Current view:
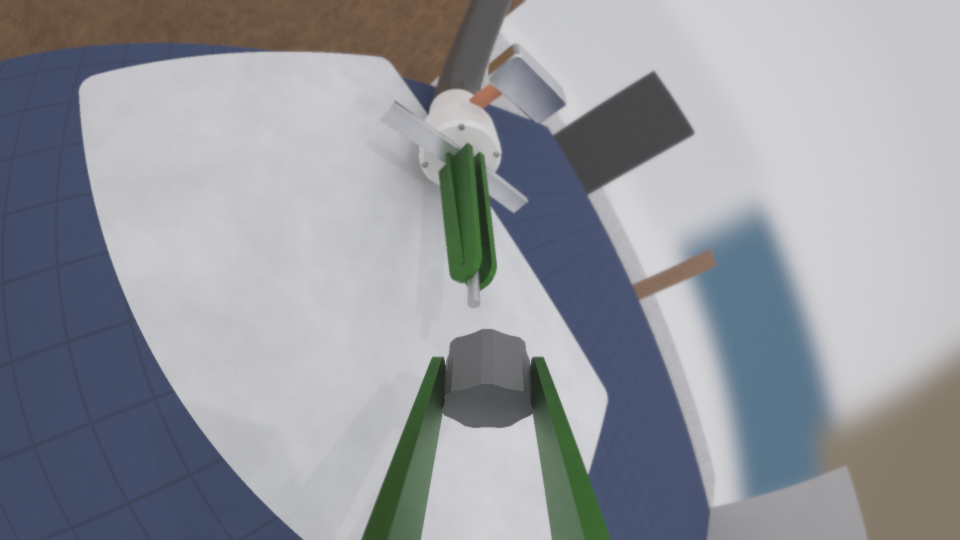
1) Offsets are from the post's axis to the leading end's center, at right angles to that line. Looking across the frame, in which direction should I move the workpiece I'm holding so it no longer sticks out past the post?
To the left.
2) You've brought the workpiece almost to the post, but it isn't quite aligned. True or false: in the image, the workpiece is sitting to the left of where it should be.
False
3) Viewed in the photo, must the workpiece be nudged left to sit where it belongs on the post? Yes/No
Yes
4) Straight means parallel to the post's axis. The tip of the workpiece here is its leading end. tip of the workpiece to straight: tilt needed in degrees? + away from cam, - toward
-8°
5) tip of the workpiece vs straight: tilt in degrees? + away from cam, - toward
+8°
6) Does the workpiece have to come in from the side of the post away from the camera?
No
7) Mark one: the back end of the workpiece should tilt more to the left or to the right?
right
